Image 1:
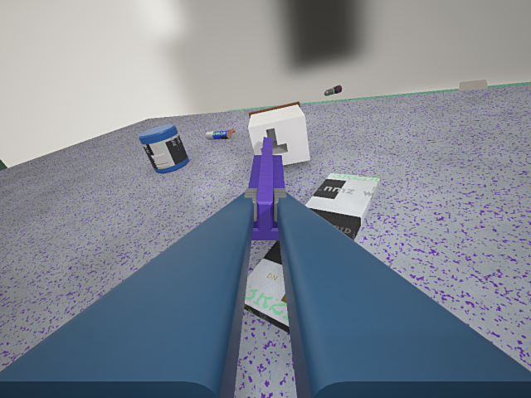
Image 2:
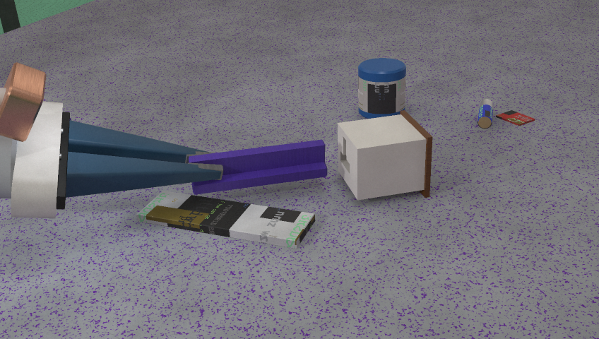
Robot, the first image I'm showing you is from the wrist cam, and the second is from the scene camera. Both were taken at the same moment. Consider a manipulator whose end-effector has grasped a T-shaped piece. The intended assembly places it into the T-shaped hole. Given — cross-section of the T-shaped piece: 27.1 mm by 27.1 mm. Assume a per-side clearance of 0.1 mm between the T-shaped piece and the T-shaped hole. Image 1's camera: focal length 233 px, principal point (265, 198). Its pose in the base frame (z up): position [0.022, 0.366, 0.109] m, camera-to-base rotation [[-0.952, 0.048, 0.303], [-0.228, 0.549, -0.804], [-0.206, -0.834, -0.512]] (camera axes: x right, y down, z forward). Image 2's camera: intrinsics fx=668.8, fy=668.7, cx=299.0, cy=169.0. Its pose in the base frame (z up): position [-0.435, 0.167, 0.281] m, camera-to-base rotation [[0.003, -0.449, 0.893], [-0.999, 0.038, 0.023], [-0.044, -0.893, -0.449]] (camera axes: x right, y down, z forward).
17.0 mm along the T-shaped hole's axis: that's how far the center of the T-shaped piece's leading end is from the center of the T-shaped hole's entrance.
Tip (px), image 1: (267, 150)
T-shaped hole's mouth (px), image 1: (272, 142)
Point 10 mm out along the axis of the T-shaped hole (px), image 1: (273, 145)
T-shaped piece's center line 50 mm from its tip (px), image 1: (267, 172)
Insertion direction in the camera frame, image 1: [0.00, -0.52, 0.85]
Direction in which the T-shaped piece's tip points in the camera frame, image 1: [0.02, -0.53, 0.85]
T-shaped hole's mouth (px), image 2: (344, 152)
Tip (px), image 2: (324, 154)
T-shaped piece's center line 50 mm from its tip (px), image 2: (266, 162)
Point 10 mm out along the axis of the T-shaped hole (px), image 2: (333, 154)
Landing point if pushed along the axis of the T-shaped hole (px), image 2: (342, 152)
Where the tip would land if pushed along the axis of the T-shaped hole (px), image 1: (267, 144)

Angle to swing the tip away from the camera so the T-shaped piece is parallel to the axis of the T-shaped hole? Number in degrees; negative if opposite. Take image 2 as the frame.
1

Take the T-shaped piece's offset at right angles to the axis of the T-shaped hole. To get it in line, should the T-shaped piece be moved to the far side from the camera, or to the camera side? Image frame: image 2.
To the camera side, 6 mm.

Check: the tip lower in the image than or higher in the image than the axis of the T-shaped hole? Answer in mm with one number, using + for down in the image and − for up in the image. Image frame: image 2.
-1

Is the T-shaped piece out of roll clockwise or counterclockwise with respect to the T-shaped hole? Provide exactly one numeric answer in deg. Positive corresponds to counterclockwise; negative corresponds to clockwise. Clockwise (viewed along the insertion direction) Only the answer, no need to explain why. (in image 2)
-12

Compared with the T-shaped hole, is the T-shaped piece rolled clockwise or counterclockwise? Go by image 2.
Clockwise

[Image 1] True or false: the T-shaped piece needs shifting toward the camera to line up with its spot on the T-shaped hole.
True

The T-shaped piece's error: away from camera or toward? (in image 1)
Away from the camera.
